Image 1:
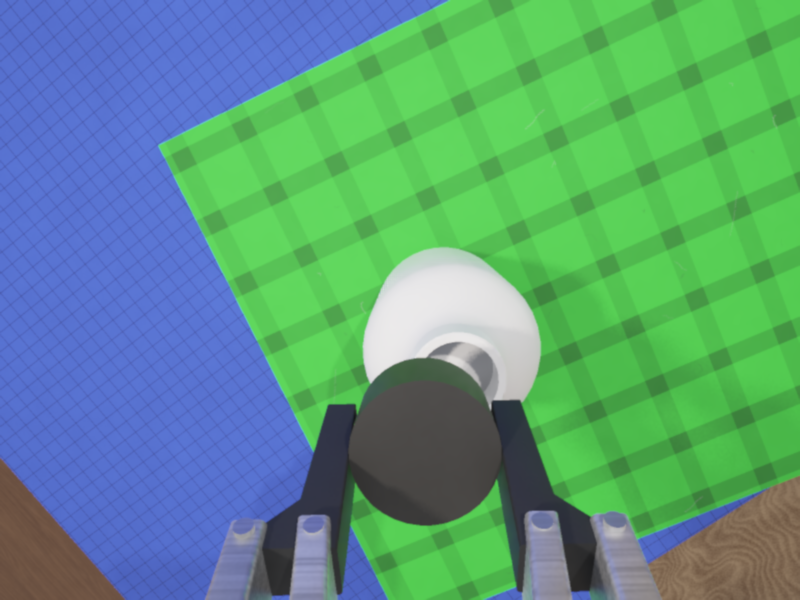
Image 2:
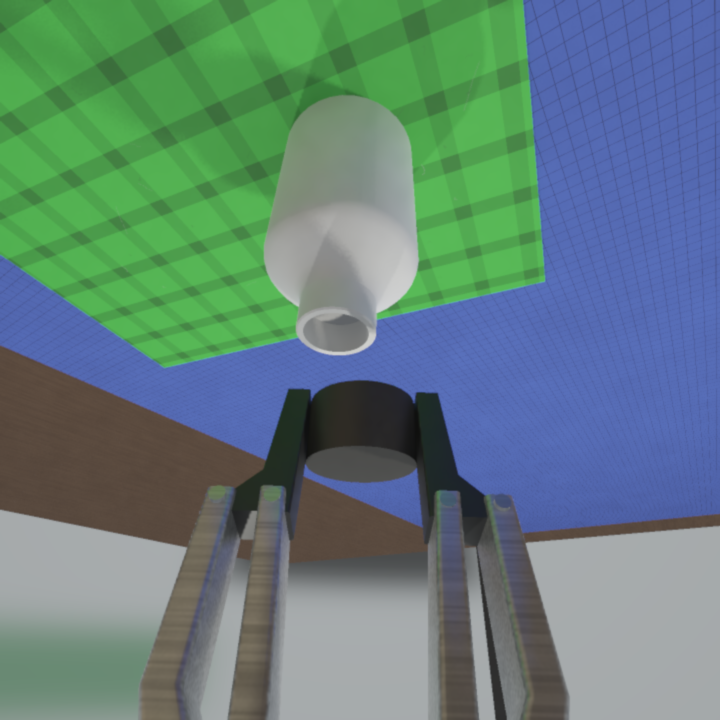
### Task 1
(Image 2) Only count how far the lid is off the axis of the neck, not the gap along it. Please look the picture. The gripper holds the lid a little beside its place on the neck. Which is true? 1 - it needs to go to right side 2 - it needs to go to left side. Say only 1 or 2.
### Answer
2

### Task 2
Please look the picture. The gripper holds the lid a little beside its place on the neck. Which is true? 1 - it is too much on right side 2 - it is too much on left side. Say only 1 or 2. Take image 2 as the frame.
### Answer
1

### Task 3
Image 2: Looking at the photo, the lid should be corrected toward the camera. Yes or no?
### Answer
No
